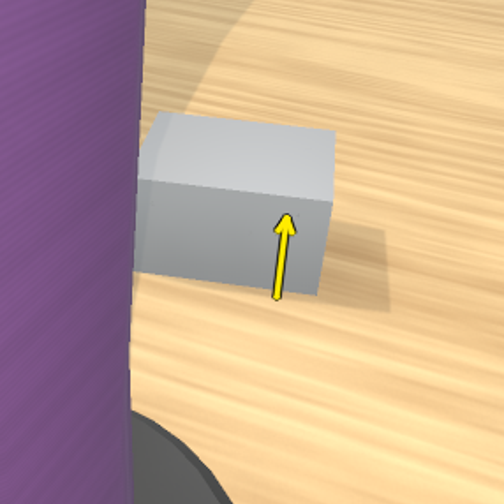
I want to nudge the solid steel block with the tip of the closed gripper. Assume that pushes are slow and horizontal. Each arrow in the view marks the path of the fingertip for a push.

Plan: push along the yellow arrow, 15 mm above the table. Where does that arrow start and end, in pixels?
From (276, 297) to (286, 217)

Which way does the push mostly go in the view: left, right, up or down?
up

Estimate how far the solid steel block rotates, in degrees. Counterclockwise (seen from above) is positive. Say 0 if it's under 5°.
31
